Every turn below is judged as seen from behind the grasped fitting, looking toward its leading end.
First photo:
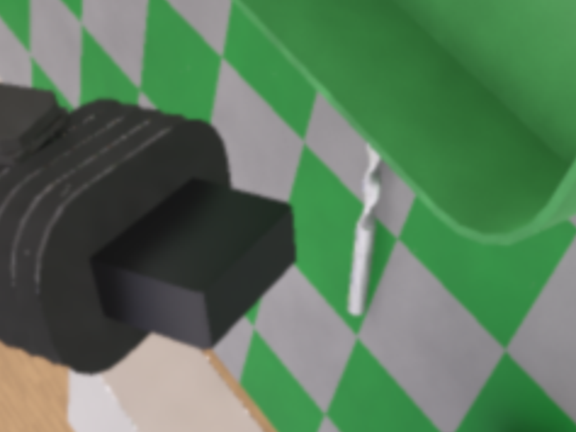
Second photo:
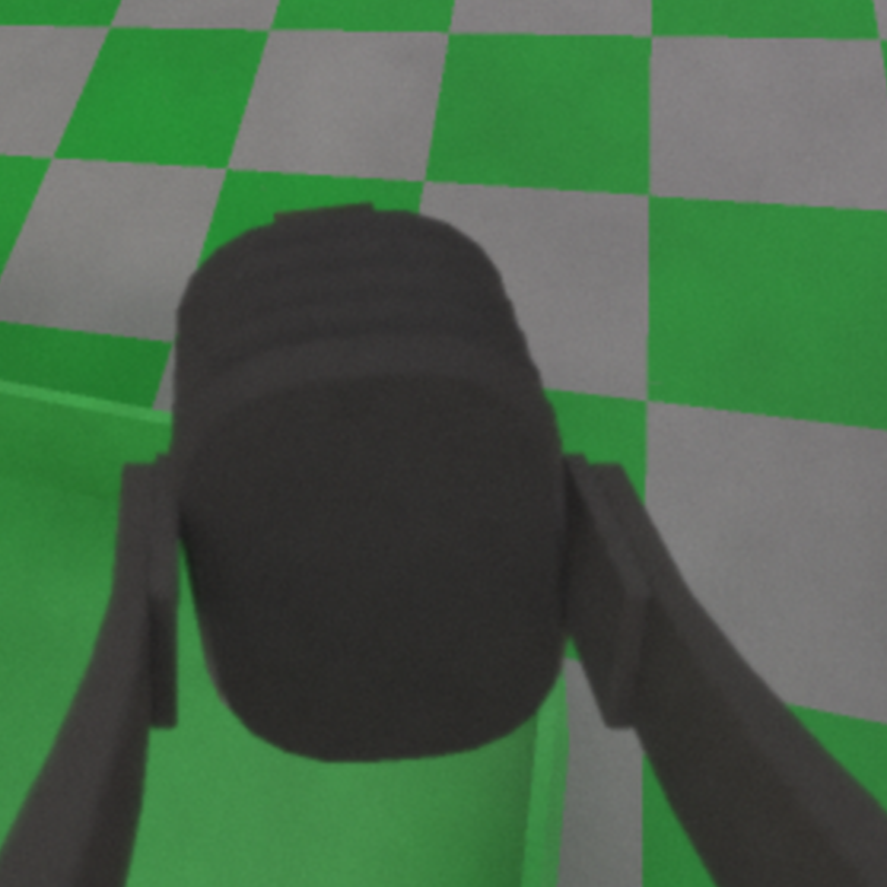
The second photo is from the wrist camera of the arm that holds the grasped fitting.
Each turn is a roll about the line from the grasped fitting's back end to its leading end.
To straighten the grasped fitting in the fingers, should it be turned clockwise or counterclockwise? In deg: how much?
clockwise, 8 degrees
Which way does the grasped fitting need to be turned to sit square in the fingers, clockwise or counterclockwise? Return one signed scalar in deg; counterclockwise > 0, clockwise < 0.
-8
